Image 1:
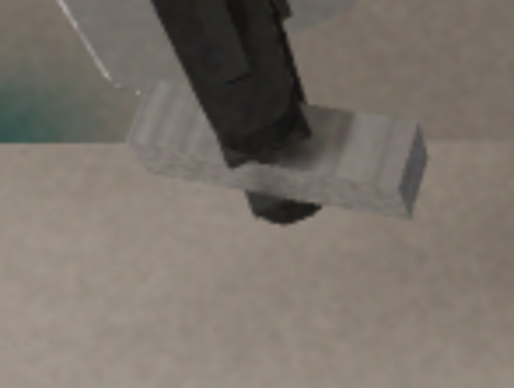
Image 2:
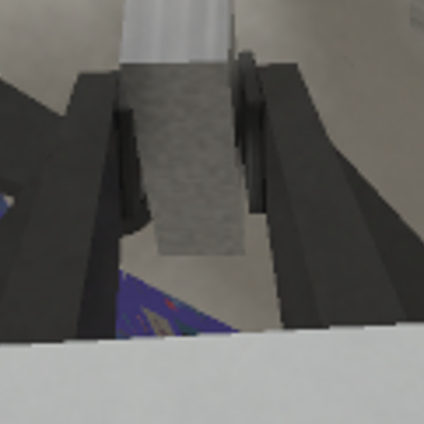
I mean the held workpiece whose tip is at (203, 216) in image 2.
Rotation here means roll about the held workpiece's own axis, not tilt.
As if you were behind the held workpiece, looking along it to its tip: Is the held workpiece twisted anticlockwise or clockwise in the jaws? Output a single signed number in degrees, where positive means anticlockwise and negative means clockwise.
-5

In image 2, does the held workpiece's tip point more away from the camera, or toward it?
away
